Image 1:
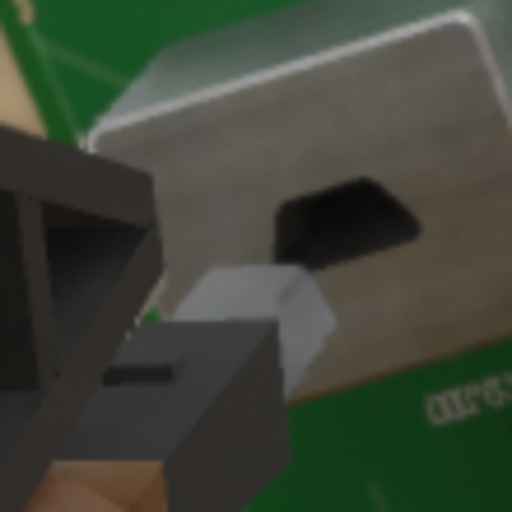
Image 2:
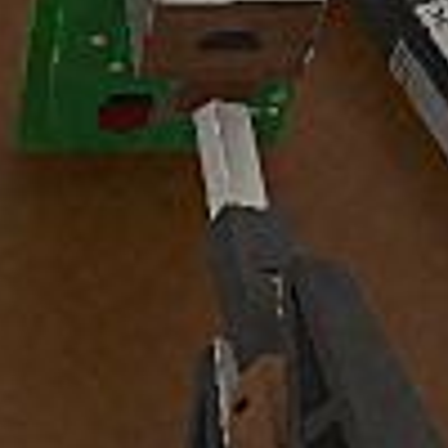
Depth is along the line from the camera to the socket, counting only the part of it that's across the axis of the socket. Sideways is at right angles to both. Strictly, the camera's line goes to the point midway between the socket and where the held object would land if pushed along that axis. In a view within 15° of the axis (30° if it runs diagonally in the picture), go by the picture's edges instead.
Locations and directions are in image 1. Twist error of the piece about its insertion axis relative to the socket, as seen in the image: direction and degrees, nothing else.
clockwise 17°
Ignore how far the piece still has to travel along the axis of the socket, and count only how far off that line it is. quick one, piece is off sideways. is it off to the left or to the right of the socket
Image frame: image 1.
to the left
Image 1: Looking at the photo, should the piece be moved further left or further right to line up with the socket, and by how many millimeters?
Further right, 1.4 mm
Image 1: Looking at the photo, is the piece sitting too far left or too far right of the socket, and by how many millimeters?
Too far left, 1.4 mm
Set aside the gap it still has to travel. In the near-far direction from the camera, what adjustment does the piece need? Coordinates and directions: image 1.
Move it nearer the camera.
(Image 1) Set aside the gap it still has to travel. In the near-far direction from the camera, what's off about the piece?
It's too far from the camera.
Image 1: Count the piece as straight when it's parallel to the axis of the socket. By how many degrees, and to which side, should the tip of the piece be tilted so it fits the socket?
2° to the left
